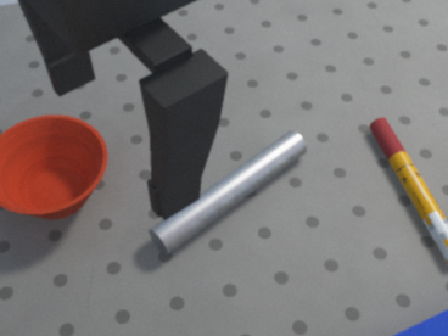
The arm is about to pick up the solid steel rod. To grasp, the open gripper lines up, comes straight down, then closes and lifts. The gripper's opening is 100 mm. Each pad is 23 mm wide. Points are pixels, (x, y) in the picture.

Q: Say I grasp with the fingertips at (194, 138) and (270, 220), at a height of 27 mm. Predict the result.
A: The fingers miss it, and close on air.
